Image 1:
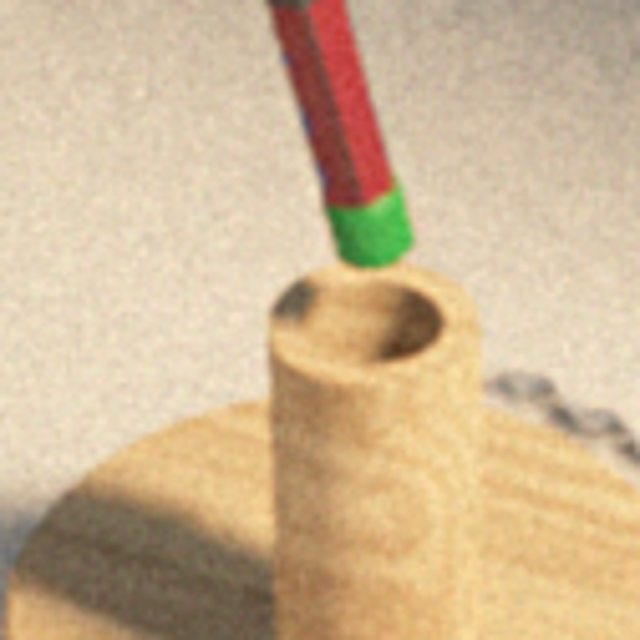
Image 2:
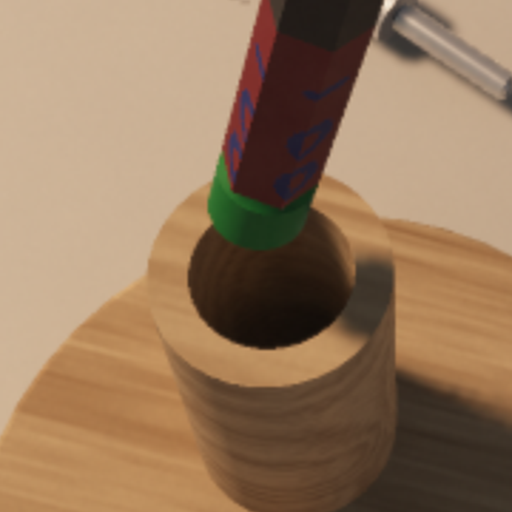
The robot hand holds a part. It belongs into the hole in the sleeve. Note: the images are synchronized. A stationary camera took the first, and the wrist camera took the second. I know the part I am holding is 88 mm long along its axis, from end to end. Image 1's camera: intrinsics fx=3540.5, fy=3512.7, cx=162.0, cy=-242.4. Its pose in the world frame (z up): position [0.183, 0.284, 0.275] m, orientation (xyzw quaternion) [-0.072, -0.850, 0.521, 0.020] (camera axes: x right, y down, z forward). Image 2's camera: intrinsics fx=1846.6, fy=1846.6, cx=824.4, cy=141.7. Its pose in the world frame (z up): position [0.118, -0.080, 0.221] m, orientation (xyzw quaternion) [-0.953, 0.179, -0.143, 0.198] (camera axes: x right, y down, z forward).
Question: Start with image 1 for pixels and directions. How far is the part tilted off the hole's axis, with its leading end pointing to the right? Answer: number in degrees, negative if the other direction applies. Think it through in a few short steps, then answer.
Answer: Leading end at (377, 252)
20 mm back along its center line: (333, 98)
If it were straight, that would be at (375, 88)
The difference has a component of 41.9 px to the left
At about 10.02 px/mm, that's 41.9 / 10.02 = 4.2 mm
Its top leans asin(4.2 / 20) = 12° that way, so its leading end points to the right
=> 12
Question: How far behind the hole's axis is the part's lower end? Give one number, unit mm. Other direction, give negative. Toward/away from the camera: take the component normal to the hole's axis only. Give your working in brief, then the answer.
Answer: Image 1: leading end at (377, 252), hole at (373, 321)
Image 2: leading end at (256, 212), hole at (272, 273)
Let g be the gap along the axis, d the offset away from image 1's camera, and s the offset to the right in image 1
s ≈ 0.5 mm
In image 1 it looks 7.1 mm out along the axis: 0.81 g + 0.59 d = 7.1
In image 2 it looks 5.6 mm out along the axis: 0.37 g - 0.93 d + 0.04 s = 5.6
Solving: g = 10.2 mm, d = -1.9 mm
=> -1.9
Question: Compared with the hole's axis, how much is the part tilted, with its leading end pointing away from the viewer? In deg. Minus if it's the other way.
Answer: 3
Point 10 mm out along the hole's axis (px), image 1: (372, 243)
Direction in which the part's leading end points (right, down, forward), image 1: [0.25, 0.84, 0.48]
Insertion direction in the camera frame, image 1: [0.04, 0.89, 0.46]
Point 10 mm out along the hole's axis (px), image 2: (265, 232)
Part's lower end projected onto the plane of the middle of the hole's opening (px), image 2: (264, 255)
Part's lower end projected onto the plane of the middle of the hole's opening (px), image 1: (379, 332)
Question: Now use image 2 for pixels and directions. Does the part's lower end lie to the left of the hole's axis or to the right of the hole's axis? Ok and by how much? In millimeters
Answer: Left, 0.5 mm
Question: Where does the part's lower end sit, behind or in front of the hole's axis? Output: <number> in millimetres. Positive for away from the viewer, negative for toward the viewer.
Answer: 1.9
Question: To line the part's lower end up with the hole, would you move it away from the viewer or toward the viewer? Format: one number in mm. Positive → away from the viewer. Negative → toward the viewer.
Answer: -1.9
